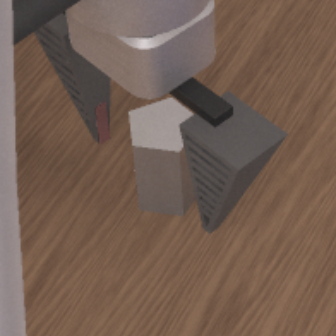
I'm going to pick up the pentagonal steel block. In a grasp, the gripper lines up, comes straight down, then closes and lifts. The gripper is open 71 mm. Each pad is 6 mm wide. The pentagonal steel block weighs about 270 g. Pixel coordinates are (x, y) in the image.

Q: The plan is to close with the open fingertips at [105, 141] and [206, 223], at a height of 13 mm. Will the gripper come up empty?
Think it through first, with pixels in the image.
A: Way in: clear.
The fingers overlap it by 32 mm from their tips.
Width at the pads: 33 mm
Once gripped, the pads press on it head-on.
Weight: about 270 g
Center of mass: [165, 158], 8 mm horizontally from the middle of where it's gripped
The pads can hold that.
Answer: No.
